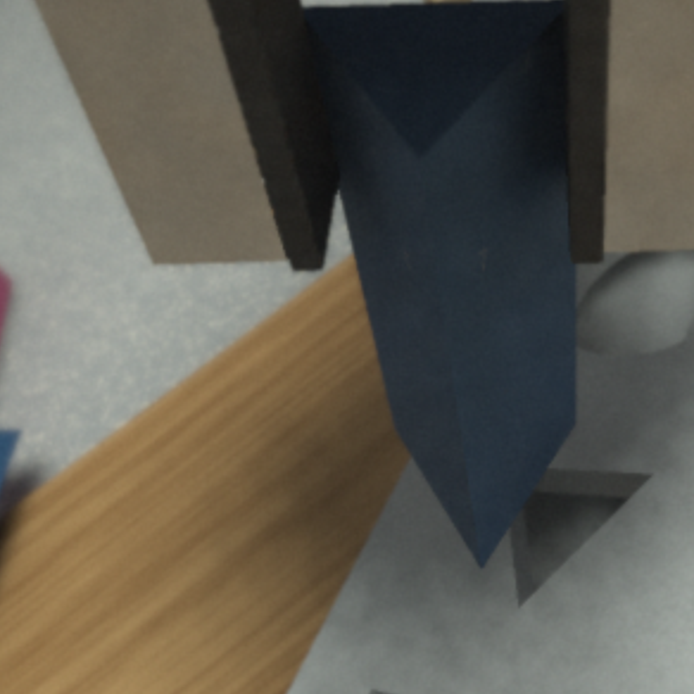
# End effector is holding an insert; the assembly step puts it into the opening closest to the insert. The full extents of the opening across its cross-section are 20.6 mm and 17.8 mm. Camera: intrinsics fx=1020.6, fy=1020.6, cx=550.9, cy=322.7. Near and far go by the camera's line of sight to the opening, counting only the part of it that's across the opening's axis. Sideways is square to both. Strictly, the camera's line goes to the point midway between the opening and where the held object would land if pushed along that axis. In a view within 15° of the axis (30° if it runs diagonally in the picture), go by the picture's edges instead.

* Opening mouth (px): [557, 513]
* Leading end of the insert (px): [484, 470]
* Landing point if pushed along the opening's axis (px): [530, 529]
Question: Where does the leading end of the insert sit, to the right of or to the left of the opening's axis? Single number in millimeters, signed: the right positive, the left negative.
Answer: -3.5
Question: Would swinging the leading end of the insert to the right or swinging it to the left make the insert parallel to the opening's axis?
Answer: Right
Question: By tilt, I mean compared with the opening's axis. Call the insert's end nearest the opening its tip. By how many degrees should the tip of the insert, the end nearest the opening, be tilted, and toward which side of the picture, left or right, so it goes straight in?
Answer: 17° to the right
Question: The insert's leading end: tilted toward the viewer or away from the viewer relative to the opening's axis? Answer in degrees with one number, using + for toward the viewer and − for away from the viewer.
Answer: -18
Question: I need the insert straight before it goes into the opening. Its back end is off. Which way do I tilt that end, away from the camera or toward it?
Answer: Away from the camera.
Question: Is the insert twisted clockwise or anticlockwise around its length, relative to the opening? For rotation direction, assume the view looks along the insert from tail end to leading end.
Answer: Anticlockwise
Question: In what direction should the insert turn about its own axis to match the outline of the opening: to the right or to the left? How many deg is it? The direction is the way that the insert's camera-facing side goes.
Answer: 22 degrees left
